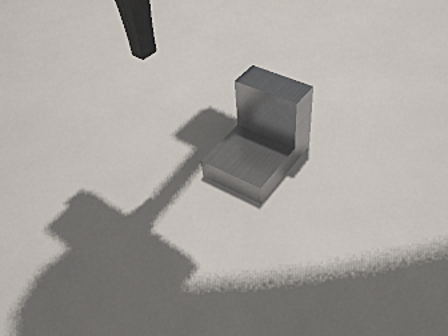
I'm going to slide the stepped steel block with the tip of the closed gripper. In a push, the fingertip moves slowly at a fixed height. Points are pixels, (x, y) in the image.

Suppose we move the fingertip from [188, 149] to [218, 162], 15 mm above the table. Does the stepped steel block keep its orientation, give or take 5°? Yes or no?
No
